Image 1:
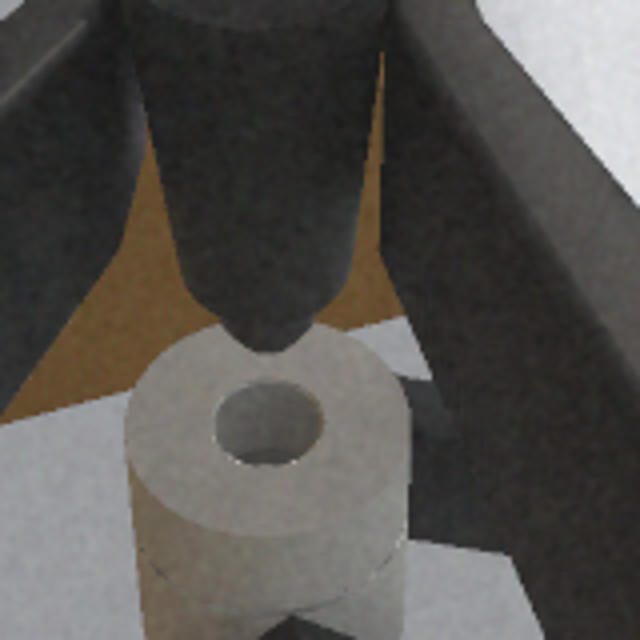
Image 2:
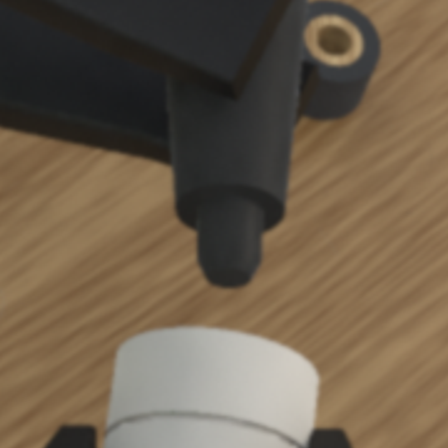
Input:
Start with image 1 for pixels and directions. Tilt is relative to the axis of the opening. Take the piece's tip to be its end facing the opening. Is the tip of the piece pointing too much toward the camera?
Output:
No

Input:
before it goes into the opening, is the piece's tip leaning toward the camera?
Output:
no
